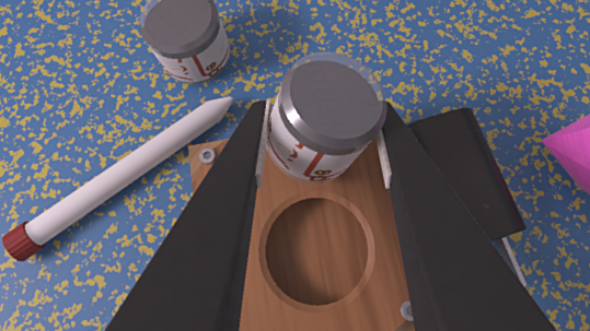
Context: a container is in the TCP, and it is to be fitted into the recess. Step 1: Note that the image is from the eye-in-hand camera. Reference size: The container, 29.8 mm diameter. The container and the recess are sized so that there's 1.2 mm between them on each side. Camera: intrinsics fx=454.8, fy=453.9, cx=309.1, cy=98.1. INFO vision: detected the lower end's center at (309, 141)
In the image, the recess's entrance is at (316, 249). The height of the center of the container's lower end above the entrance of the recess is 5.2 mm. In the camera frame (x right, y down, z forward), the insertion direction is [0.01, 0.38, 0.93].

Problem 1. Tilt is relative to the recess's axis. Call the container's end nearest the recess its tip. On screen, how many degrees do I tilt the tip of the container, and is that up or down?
7°, up

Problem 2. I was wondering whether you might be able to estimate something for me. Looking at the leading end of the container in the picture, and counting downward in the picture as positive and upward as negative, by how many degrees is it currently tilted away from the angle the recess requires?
+7°

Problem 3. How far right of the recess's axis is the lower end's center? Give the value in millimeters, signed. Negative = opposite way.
-2

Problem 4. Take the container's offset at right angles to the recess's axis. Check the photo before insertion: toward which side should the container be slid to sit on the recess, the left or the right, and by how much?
The right, 2 mm

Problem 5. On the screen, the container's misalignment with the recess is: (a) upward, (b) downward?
(a) upward

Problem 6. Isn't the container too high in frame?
Yes

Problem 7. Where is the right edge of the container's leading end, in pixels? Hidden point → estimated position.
(346, 145)

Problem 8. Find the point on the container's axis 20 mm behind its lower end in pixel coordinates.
(324, 115)

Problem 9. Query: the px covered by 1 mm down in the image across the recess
3.4

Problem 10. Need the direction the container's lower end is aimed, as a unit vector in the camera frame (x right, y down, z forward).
[-0.23, 0.47, 0.85]

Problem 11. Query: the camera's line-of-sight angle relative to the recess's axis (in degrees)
4

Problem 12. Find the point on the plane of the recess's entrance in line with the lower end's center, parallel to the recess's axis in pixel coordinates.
(309, 146)

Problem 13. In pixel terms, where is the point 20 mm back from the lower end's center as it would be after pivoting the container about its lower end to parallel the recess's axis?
(308, 121)

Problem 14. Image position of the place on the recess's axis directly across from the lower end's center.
(316, 247)
